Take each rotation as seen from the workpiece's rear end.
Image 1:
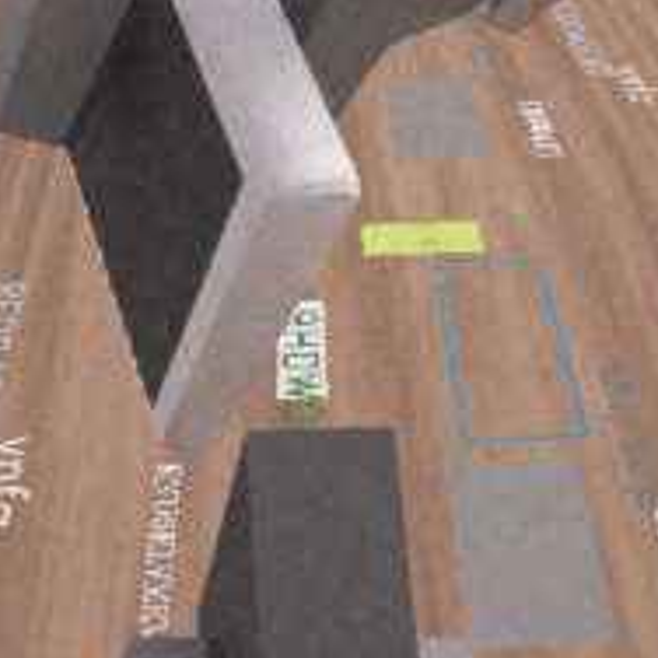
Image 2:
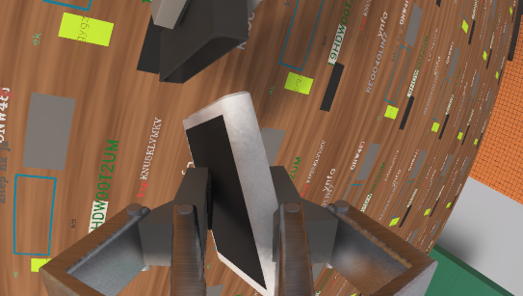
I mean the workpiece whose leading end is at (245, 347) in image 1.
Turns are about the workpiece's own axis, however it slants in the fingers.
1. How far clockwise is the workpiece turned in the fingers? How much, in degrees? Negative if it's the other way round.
19.9
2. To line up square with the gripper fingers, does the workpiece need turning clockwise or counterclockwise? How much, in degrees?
19.9° counterclockwise
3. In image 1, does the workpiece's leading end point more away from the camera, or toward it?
Toward
